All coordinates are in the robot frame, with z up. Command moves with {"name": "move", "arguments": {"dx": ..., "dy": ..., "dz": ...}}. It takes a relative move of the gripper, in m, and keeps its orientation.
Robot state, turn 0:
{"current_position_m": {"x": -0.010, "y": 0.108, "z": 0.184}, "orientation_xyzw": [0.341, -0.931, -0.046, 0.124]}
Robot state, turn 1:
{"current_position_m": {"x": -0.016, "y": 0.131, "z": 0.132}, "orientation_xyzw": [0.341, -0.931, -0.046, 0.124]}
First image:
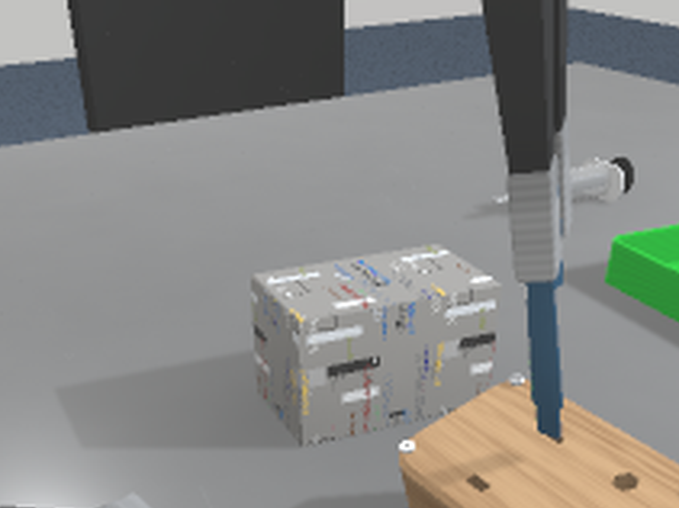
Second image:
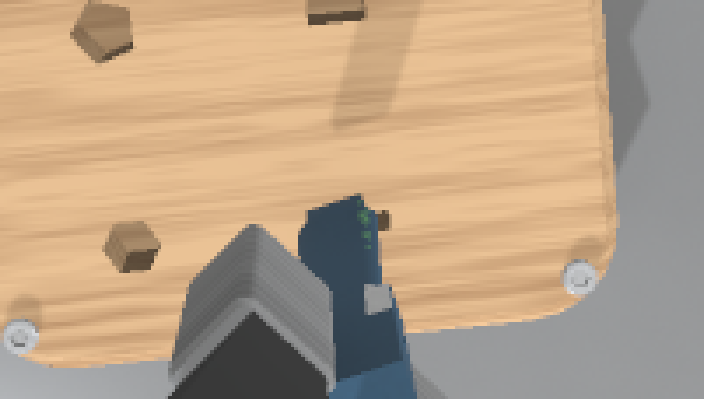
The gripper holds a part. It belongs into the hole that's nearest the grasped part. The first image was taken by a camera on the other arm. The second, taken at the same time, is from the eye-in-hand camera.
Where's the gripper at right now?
{"x": -0.016, "y": 0.131, "z": 0.132}
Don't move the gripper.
{"name": "move", "arguments": {"dx": 0.000, "dy": 0.000, "dz": 0.000}}
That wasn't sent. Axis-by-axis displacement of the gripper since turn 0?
{"x": -0.006, "y": 0.023, "z": -0.052}
